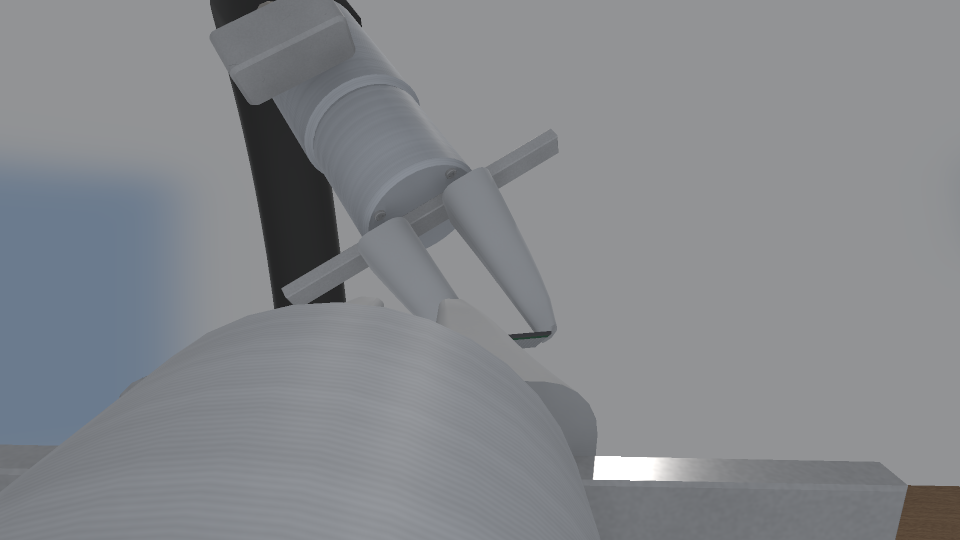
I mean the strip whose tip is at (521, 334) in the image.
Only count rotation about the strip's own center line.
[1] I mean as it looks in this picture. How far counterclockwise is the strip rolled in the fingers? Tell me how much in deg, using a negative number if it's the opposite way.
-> -27

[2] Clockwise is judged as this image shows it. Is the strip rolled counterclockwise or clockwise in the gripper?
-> clockwise

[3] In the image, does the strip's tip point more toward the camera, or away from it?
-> toward

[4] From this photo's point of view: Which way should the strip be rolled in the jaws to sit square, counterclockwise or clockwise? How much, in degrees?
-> 27° counterclockwise
